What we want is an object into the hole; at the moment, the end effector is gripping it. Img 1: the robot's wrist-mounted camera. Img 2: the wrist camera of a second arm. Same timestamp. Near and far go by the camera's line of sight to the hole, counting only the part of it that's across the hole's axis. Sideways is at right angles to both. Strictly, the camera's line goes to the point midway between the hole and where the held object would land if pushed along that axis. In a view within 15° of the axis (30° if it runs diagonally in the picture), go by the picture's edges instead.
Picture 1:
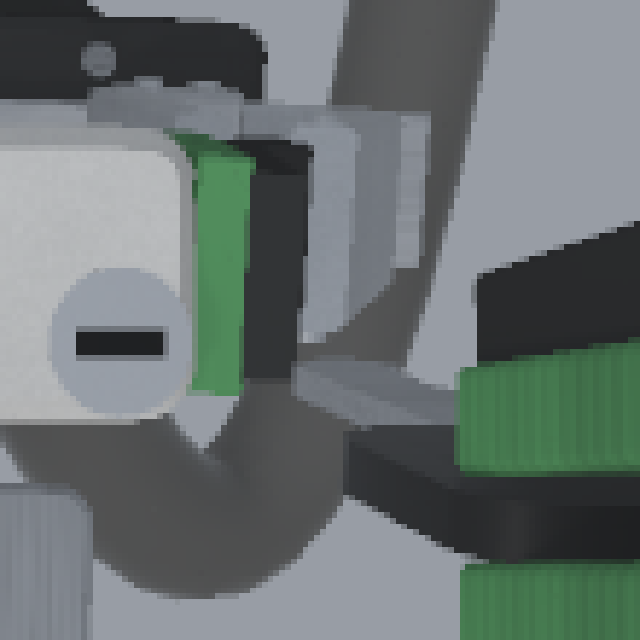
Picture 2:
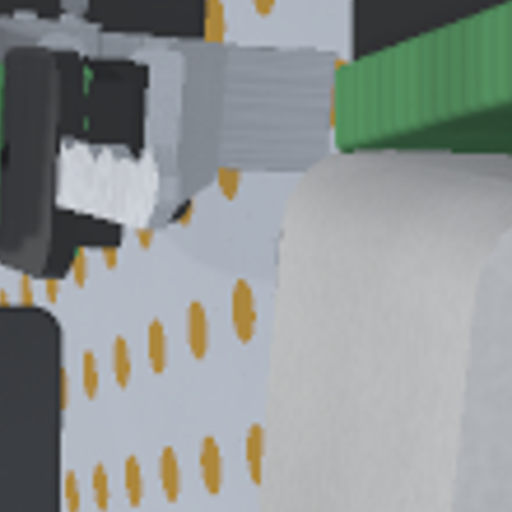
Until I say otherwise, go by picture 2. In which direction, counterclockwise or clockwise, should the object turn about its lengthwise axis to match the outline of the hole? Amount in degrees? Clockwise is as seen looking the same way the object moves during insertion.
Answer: 0 deg

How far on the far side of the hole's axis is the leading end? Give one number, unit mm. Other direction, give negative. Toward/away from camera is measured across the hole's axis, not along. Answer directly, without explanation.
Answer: -2

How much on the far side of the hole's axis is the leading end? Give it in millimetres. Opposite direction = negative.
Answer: -2

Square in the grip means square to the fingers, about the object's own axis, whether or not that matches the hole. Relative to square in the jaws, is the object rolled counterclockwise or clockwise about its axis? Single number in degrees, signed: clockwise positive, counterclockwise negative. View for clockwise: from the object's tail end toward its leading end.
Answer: 0

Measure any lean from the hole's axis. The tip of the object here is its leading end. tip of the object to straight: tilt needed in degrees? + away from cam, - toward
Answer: -6°

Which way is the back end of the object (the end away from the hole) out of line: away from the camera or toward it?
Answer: Toward it

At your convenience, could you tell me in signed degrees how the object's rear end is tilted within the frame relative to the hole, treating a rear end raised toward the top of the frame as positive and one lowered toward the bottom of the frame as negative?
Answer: -3°

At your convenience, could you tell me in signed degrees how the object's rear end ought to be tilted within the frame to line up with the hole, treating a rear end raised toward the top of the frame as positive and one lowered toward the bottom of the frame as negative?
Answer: +3°
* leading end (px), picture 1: [334, 373]
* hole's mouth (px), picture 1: [121, 342]
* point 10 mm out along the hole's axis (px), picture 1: [151, 342]
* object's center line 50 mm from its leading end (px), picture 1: [638, 498]
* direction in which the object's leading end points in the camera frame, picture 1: [-0.24, -0.22, 0.95]
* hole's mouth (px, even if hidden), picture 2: [373, 262]
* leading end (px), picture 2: [168, 189]
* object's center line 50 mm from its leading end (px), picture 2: [28, 159]
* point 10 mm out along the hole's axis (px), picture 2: [331, 246]
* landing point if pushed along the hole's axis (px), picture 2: [344, 261]
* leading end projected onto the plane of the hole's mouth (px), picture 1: [121, 364]

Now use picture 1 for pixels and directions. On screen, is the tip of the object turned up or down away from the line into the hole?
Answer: up
